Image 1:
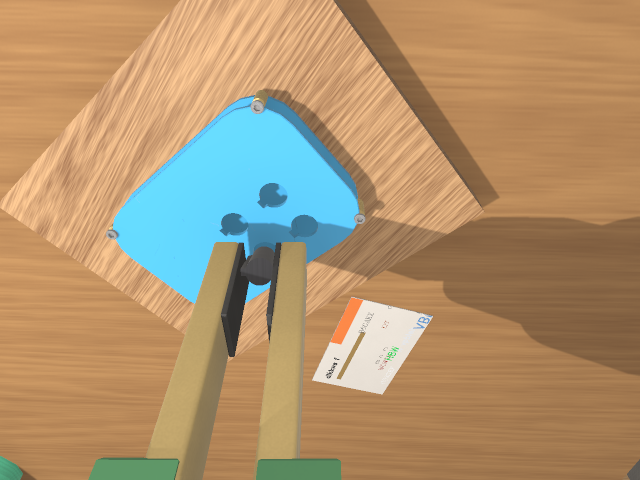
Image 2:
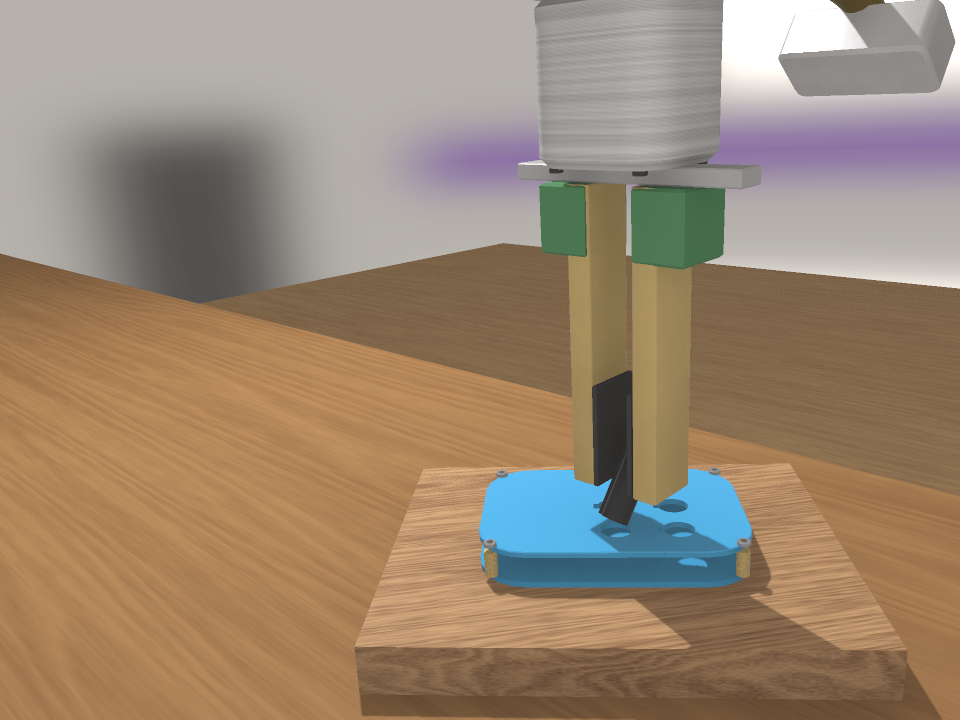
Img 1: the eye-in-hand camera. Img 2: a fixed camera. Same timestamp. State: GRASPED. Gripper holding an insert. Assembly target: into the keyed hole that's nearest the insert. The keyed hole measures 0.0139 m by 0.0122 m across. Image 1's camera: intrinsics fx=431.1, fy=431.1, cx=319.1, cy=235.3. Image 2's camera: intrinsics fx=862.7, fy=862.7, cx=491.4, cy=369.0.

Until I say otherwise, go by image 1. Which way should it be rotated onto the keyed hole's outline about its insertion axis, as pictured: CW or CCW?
CCW
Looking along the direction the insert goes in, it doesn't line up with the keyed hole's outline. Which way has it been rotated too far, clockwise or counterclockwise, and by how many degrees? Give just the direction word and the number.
clockwise 40
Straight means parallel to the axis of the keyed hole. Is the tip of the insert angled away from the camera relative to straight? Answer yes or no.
yes
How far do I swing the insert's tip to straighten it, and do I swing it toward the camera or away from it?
31°, toward the camera
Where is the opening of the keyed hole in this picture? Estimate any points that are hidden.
(266, 252)
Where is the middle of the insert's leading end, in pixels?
(264, 257)
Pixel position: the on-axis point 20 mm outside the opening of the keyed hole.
(260, 281)
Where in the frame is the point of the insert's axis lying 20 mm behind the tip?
(261, 264)
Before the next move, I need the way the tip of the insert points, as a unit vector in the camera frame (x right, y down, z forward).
[-0.08, -0.09, 0.99]
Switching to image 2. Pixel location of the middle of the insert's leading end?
(614, 520)
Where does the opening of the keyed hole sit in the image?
(615, 529)
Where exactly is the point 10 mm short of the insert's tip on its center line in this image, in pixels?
(624, 495)
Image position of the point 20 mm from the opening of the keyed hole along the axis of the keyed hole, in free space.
(615, 481)
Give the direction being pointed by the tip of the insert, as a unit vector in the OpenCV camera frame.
[-0.38, 0.93, -0.03]
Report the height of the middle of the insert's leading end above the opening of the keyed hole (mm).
3.8
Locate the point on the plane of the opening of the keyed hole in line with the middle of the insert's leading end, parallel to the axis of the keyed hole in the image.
(614, 529)
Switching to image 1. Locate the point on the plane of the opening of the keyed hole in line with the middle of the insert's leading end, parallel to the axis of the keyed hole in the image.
(265, 252)
